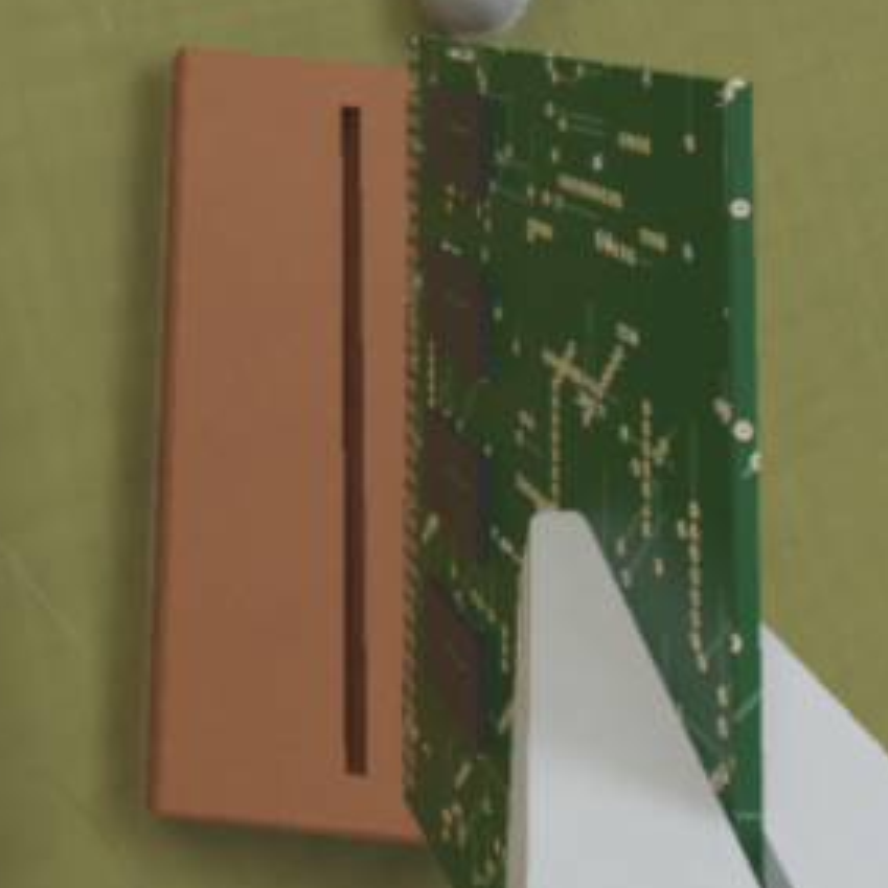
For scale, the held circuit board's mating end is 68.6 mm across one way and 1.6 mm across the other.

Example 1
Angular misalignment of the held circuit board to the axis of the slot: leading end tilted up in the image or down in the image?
Up

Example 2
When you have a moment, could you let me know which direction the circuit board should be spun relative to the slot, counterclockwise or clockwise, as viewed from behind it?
Clockwise

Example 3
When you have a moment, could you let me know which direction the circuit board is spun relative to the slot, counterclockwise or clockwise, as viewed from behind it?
Counterclockwise

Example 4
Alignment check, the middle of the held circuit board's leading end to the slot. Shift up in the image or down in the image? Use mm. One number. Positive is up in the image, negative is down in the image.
0

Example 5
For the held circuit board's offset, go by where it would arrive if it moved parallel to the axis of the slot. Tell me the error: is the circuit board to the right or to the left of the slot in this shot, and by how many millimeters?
To the left, 2 millimeters

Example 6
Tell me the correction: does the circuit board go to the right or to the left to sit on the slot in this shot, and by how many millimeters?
To the right, 2 millimeters
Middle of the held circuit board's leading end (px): (412,404)
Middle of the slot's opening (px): (353,415)
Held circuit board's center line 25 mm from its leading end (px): (503,490)
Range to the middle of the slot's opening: 19.8 cm

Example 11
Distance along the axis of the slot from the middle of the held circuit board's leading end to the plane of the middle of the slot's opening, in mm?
Hard to tell when looking along the axis: roughly 18 to 39 mm. A side view would settle it.
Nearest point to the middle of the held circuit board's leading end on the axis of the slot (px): (437,402)
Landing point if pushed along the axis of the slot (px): (331,417)
